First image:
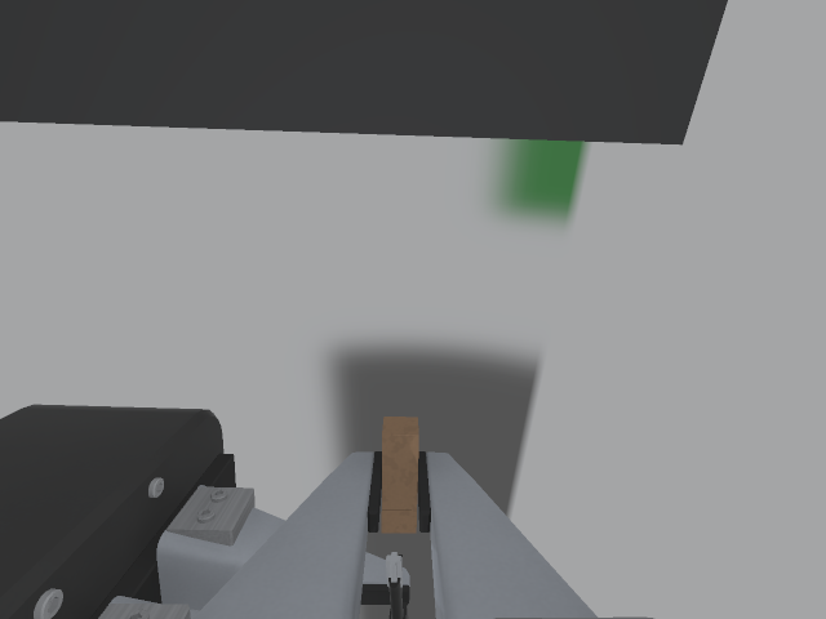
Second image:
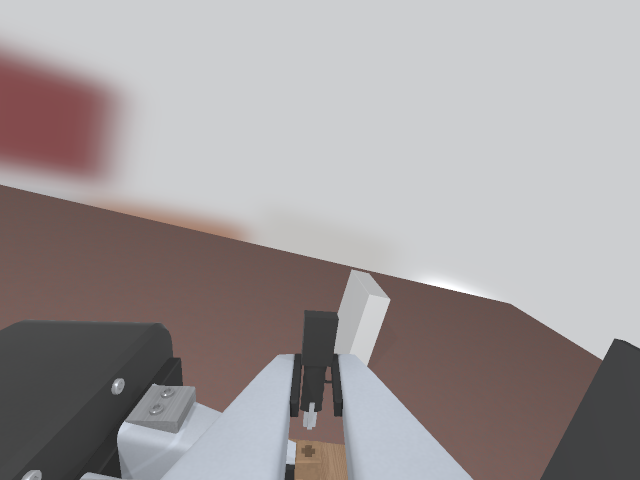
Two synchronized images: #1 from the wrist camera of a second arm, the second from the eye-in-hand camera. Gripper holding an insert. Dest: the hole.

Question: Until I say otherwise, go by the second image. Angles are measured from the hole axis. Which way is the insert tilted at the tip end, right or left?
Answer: Left
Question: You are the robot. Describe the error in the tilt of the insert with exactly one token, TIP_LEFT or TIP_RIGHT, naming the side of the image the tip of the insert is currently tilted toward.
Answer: TIP_LEFT
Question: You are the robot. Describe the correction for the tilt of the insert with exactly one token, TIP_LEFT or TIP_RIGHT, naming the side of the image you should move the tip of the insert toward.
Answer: TIP_RIGHT
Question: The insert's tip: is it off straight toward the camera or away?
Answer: Toward, by 3°.
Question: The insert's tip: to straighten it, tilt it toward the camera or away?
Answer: Away, by 3°.
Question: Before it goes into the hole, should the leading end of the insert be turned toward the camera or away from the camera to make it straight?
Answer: away
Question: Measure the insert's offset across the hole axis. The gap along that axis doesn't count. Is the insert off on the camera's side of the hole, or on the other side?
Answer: the camera's side
